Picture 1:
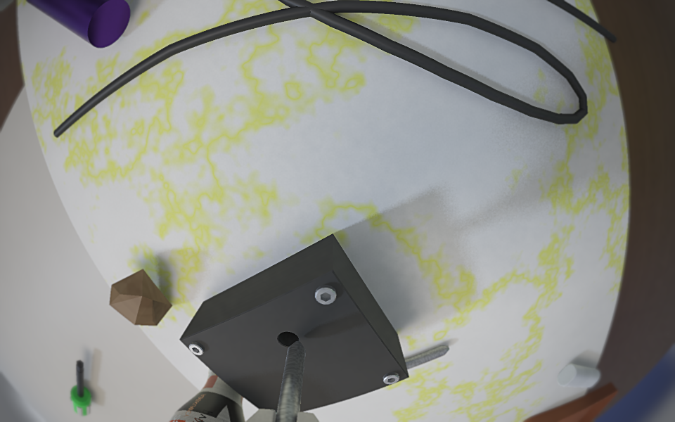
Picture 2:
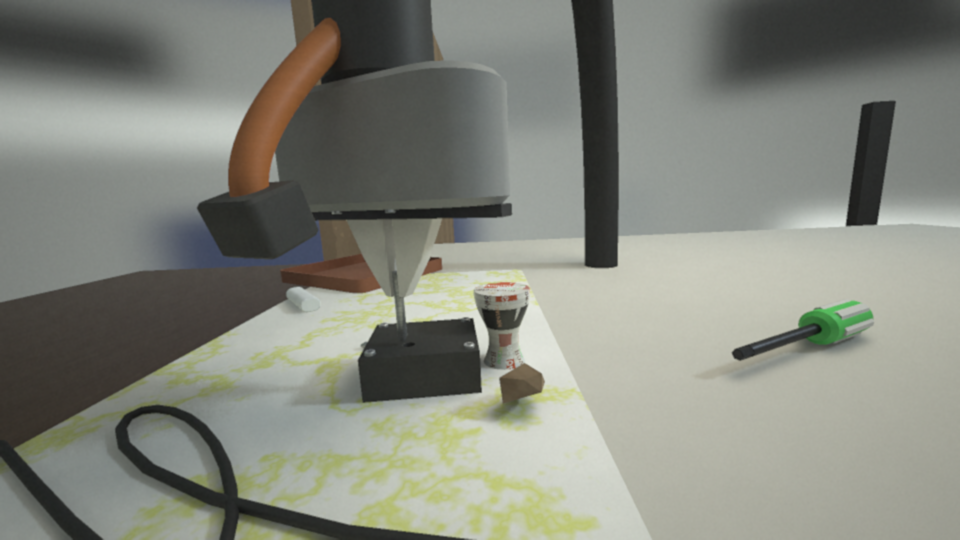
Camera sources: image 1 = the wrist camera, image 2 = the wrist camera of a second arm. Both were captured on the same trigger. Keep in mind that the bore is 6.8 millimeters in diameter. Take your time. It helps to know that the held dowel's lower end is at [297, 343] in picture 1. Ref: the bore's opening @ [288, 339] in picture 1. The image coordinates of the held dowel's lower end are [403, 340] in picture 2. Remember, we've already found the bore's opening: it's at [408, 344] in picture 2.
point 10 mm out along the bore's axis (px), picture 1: [284, 362]
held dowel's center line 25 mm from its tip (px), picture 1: [288, 410]
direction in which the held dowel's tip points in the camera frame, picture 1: [0.00, -0.32, 0.95]
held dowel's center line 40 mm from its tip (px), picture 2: [396, 273]
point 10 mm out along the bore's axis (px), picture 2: [407, 328]
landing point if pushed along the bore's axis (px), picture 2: [403, 344]
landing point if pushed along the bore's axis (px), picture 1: [298, 338]

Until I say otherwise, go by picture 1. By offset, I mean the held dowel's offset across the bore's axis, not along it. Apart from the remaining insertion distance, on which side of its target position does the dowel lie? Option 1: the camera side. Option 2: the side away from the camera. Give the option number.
1

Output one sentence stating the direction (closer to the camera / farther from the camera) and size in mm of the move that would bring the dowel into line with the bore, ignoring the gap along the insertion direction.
Move it 1.3 mm farther from the camera.

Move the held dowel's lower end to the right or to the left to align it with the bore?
left

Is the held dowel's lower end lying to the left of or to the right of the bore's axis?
right

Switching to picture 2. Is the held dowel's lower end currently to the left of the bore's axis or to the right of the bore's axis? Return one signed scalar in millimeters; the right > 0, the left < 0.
-3.0

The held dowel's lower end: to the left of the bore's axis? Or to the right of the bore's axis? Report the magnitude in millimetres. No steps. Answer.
left, 3.0 mm
